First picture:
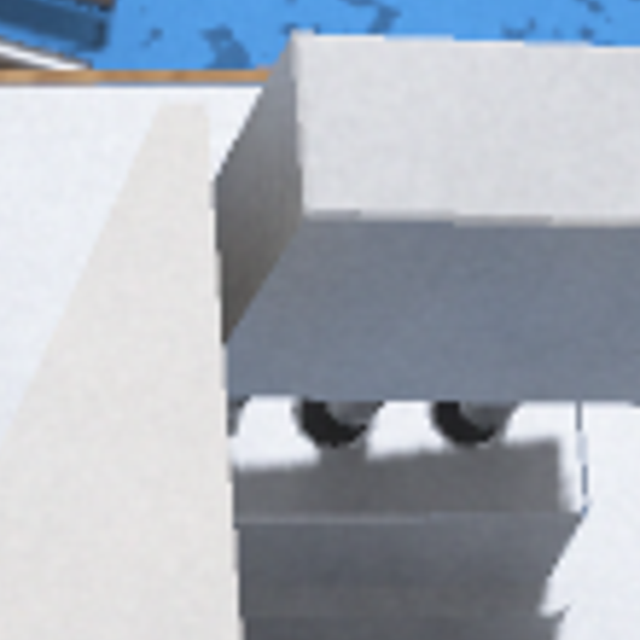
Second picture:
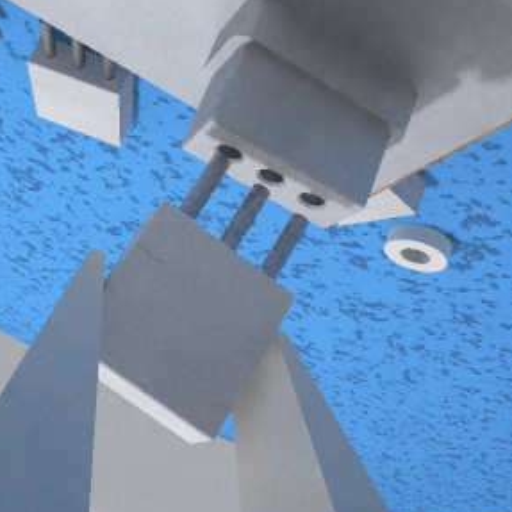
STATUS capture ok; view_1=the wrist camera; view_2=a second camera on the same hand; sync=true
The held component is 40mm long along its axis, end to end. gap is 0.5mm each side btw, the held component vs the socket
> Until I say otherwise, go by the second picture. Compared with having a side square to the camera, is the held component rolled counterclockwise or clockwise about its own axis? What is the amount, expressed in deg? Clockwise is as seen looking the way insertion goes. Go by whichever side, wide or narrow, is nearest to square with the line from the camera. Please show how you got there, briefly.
Across its tip, its midline runs from (215, 154) to (307, 224)
Square to the camera, that would run from (211, 159) to (311, 220)
So it's rolled about 11° clockwise
=> clockwise, 11 degrees
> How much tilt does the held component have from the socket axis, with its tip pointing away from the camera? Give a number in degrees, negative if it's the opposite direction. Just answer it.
3
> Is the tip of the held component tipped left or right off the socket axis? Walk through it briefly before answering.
Tip at (261, 190)
30 mm back along its center line: (168, 340)
If it were straight, that would be at (194, 356)
The difference has a component of 30.1 px left
At about 6.67 px/mm, that's 30.1 / 6.67 = 4.5 mm
Its tail end leans asin(4.5 / 30) = 9° that way, so its tip points right
=> right
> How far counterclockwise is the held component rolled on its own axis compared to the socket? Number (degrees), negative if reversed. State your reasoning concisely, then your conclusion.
Across its tip, its midline runs from (215, 154) to (307, 224)
Matched to the socket, that would run from (215, 154) to (306, 225)
So it's rolled about 1° counterclockwise
=> 1
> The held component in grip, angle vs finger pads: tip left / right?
right
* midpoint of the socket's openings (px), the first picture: (334, 410)
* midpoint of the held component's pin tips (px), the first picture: (352, 400)
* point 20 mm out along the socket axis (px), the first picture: (365, 292)
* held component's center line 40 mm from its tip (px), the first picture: (568, 131)
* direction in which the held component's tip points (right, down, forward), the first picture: [-0.18, 0.43, 0.88]
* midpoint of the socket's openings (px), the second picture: (270, 178)
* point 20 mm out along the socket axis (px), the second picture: (227, 285)
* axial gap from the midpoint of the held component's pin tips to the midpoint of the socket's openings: 2.9 mm
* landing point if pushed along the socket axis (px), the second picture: (267, 175)
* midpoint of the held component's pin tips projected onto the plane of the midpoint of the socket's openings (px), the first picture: (348, 415)
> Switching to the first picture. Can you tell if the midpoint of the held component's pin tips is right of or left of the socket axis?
right
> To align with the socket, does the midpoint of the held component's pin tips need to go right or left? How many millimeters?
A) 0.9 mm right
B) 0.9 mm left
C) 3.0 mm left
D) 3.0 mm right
B
